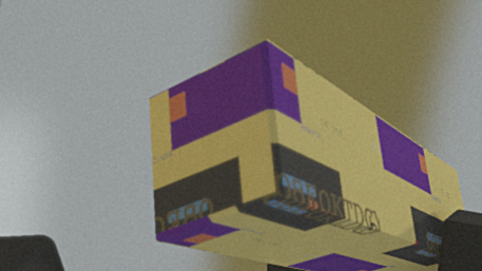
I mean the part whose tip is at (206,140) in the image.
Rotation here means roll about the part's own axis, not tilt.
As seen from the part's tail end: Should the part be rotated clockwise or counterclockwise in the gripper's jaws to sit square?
counterclockwise

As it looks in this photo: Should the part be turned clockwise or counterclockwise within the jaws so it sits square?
clockwise

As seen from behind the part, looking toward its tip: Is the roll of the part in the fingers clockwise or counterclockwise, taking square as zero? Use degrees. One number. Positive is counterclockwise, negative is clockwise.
-23.4

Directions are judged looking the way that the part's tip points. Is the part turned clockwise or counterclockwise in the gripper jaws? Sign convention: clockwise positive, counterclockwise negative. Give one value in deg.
23.4
